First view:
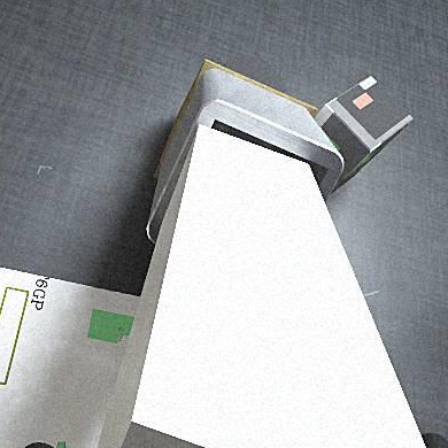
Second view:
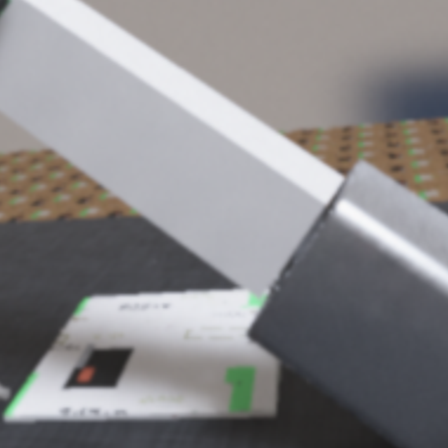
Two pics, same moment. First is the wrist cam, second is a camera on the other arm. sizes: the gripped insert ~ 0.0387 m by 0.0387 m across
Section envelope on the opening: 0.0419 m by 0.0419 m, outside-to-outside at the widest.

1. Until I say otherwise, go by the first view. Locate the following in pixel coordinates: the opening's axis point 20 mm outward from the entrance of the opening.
(249, 219)
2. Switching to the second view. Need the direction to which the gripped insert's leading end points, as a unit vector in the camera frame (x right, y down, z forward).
[0.80, 0.55, -0.21]
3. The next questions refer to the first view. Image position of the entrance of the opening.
(245, 197)
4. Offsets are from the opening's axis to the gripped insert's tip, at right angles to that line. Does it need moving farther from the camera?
Yes.
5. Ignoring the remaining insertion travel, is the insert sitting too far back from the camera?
No.
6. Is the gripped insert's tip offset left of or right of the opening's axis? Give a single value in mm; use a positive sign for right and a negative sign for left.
-4.0
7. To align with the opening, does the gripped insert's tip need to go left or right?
right
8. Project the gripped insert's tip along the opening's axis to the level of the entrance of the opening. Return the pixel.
(232, 194)
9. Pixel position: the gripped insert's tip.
(233, 195)
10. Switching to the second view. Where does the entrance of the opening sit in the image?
(305, 241)
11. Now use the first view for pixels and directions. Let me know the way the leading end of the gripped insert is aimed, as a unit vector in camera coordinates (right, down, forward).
[0.09, -0.29, 0.95]
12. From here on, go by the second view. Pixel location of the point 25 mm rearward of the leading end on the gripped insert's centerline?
(242, 193)
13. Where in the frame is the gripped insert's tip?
(304, 236)
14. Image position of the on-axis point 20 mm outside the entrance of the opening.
(254, 206)
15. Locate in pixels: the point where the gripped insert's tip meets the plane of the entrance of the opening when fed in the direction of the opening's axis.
(306, 238)
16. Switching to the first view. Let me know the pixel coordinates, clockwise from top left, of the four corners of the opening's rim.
(214, 119), (328, 168), (273, 271), (165, 225)
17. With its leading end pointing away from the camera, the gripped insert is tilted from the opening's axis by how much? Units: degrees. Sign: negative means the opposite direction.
+0.6
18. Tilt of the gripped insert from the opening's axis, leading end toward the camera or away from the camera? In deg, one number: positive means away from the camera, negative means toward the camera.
+0.6
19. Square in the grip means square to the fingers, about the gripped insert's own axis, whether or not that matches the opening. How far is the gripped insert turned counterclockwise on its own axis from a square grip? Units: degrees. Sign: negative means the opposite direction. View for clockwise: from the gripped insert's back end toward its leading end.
-23.4
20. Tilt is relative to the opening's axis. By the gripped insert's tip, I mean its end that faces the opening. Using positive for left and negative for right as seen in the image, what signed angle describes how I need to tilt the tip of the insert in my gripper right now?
2.3°
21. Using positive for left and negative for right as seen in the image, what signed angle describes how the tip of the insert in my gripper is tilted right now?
-2.3°
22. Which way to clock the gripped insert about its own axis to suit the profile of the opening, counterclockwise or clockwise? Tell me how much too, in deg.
3.9° clockwise
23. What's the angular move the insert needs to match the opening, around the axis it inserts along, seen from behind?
3.9 degrees clockwise
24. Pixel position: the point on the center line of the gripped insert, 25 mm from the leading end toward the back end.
(233, 223)
